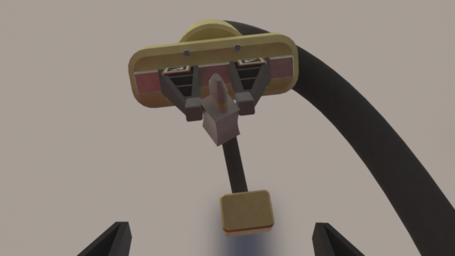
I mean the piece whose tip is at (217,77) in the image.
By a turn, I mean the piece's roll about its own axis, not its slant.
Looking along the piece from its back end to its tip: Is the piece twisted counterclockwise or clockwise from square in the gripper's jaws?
Clockwise
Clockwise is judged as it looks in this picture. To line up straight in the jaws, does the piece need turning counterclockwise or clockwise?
Clockwise
